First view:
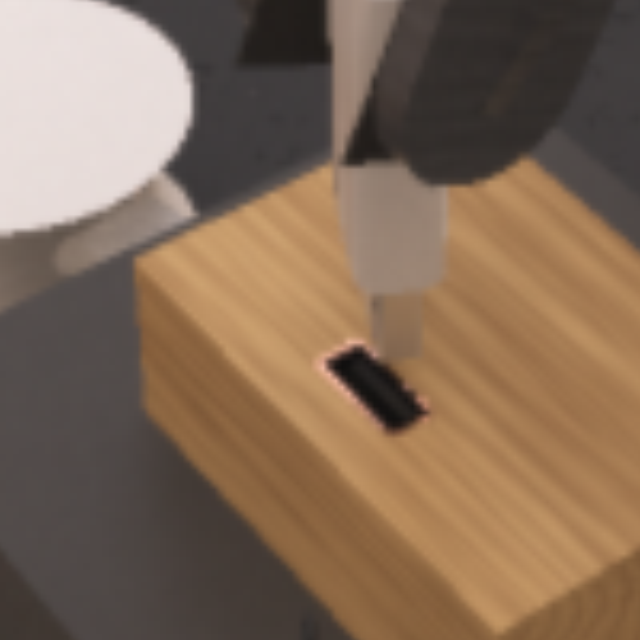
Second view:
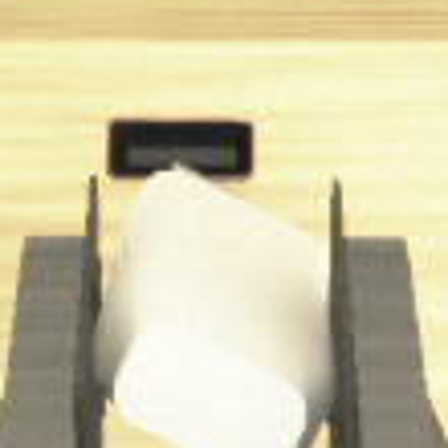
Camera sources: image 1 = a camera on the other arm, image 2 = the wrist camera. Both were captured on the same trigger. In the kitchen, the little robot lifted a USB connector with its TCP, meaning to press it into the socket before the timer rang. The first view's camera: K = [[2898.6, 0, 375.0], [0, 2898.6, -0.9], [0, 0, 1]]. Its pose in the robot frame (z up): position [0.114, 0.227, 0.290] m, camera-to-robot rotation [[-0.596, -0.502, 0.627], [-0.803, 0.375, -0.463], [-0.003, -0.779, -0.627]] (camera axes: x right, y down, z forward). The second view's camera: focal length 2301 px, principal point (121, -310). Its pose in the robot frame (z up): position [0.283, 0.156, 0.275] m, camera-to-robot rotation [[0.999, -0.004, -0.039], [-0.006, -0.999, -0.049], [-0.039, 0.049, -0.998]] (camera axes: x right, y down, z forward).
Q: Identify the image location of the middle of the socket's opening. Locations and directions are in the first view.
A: (375, 387)
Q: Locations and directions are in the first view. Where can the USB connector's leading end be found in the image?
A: (389, 319)
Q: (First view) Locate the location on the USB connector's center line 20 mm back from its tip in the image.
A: (389, 180)
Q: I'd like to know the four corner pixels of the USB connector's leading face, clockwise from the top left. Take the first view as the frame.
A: (358, 280), (400, 274), (422, 359), (378, 365)
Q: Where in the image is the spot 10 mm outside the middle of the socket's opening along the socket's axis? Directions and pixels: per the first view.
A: (374, 318)
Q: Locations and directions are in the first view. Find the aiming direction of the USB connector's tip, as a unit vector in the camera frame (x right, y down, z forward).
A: [0.01, 0.76, 0.65]
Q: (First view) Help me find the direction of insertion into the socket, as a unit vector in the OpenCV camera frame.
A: [0.00, 0.78, 0.63]
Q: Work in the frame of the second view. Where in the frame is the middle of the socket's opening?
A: (181, 149)
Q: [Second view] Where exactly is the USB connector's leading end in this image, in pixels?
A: (225, 214)
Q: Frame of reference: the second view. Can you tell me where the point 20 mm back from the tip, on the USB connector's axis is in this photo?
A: (220, 279)
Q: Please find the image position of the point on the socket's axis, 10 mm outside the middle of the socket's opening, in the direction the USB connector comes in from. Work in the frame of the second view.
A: (179, 178)
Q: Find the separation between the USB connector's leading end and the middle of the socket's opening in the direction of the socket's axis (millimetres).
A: 3.9
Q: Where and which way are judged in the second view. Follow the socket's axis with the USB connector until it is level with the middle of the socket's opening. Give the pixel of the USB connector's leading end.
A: (225, 202)
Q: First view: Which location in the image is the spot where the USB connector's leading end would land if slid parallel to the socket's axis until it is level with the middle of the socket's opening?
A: (389, 345)
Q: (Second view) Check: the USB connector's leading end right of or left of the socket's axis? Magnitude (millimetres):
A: 3.9 mm right
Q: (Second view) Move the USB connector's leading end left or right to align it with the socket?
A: Left
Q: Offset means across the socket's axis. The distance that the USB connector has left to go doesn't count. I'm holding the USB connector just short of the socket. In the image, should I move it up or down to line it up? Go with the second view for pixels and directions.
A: up
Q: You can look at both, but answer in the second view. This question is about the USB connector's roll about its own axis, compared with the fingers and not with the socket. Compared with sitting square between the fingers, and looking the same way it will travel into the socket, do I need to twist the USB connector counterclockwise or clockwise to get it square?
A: counterclockwise
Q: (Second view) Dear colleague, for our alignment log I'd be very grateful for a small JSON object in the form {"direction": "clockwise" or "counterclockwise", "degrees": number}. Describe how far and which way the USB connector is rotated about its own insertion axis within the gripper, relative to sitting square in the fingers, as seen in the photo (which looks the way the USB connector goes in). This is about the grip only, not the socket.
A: {"direction": "clockwise", "degrees": 26}
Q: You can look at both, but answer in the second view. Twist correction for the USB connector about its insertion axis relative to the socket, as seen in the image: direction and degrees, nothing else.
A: counterclockwise 26°
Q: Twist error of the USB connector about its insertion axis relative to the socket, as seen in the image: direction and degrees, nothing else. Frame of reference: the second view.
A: clockwise 26°
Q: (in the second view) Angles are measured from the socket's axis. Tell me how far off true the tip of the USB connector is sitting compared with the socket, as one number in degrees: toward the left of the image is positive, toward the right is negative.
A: -2°
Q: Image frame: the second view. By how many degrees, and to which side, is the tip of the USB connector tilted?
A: 2° to the right
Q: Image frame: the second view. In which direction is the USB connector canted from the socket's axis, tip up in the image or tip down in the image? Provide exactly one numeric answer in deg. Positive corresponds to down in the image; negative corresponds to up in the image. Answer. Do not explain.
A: +1
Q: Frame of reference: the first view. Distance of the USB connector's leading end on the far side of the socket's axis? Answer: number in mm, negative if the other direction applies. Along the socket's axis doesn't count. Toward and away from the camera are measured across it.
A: +6.0
